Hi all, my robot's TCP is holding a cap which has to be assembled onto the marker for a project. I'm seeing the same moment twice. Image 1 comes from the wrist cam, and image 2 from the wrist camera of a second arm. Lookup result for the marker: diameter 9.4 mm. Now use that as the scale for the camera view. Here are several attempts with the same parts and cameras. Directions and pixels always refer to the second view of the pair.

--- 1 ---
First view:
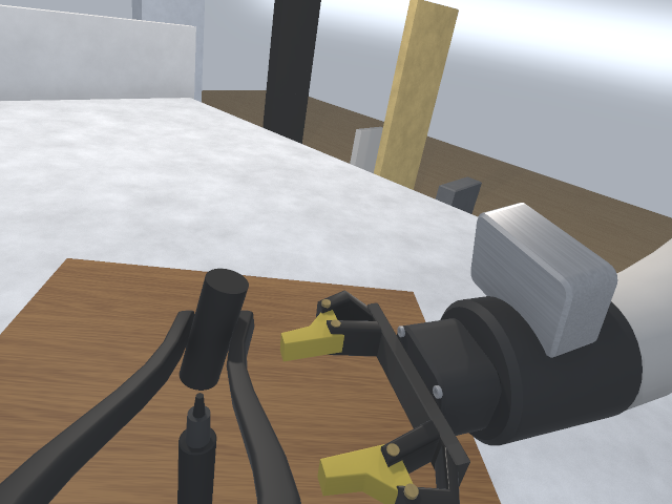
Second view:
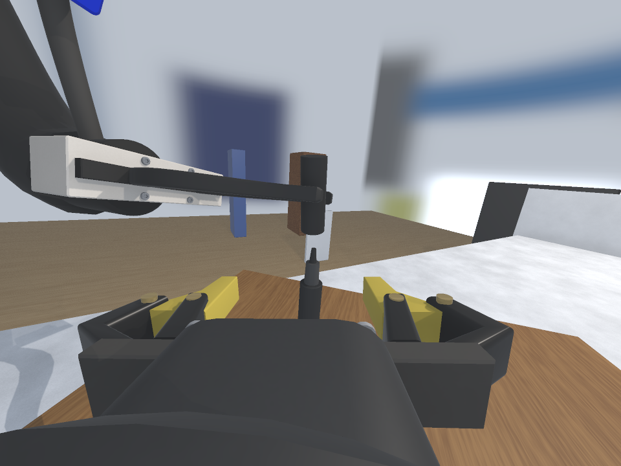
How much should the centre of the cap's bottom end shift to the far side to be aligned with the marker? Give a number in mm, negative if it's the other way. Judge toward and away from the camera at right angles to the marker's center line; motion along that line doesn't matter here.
-1
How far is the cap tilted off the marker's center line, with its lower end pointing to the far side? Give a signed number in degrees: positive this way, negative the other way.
10
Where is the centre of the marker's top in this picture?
(313, 248)
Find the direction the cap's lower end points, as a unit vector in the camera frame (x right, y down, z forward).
[-0.01, 0.90, 0.43]
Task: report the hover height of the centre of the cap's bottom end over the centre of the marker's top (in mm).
11

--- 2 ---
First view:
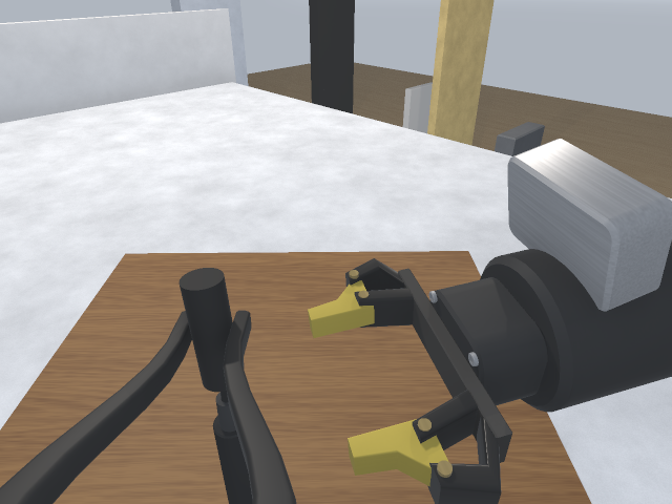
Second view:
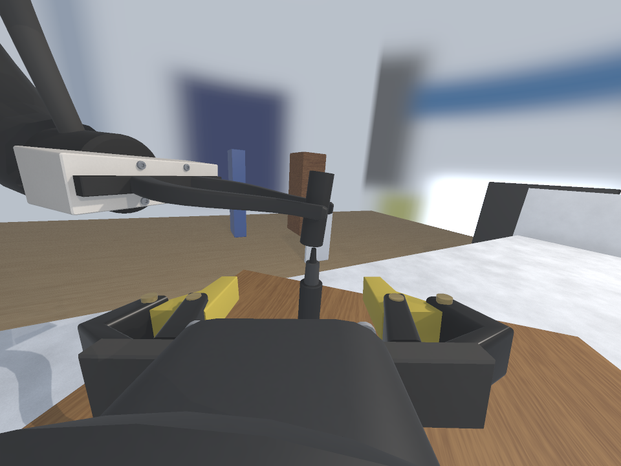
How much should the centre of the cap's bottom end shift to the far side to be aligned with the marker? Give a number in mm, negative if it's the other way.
0
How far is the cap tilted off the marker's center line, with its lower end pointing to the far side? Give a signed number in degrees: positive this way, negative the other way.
-2
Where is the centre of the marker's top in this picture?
(313, 248)
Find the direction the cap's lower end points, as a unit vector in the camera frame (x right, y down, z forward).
[-0.14, 0.96, 0.25]
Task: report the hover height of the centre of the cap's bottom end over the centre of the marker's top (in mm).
3

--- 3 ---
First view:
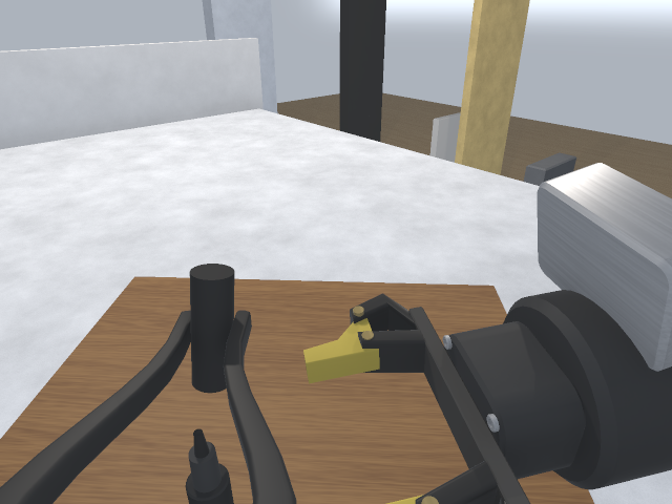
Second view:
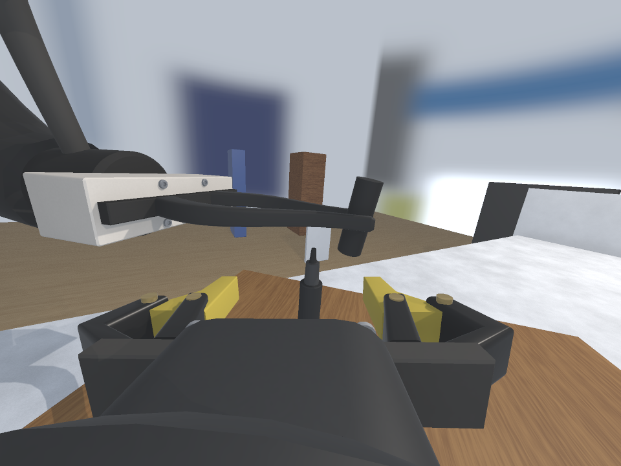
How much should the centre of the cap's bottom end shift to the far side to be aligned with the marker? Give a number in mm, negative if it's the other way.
2
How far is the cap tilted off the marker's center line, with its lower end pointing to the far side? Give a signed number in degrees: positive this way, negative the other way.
6
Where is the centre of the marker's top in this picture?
(313, 248)
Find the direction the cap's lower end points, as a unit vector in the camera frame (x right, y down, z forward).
[-0.19, 0.91, 0.38]
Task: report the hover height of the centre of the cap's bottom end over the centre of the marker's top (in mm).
1
